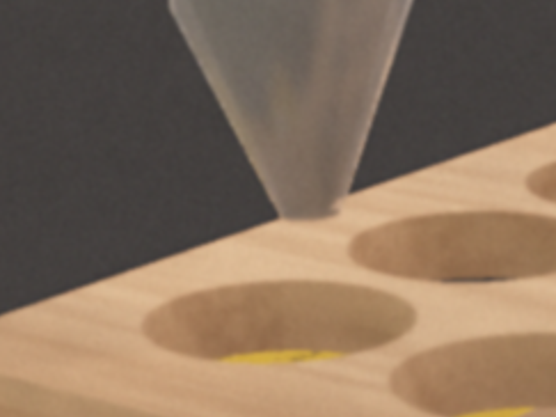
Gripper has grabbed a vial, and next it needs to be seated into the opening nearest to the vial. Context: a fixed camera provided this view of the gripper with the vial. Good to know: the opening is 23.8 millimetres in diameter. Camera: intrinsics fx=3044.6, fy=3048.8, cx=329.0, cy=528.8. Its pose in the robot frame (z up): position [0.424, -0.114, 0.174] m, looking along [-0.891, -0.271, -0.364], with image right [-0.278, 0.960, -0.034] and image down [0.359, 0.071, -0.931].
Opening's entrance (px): (279, 320)
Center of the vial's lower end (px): (310, 214)
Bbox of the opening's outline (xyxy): [141, 279, 417, 363]
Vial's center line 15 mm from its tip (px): (296, 36)
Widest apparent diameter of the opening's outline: 276 px
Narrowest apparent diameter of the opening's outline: 83 px
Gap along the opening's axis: 10 mm
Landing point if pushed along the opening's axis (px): (315, 327)
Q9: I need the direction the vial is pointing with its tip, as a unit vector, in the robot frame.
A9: [0.04, 0.06, -1.00]
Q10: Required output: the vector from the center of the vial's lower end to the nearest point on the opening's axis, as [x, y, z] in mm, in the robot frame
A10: [-1.4, -3.6, 0.0]
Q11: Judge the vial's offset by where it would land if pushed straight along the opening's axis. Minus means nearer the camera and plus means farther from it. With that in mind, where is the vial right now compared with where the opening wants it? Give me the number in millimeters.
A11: -2 mm
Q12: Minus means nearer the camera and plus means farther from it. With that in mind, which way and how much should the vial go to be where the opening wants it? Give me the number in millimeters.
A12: +2 mm
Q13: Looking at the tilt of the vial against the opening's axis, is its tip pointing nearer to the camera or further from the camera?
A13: Nearer
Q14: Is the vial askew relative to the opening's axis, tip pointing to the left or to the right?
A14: Right
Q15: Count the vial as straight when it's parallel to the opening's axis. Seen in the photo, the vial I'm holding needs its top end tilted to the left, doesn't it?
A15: No
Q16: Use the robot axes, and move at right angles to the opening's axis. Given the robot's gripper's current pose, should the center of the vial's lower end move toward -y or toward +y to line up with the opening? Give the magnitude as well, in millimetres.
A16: -y, 4 mm
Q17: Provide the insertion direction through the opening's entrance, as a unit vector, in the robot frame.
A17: [0.00, 0.00, -1.00]
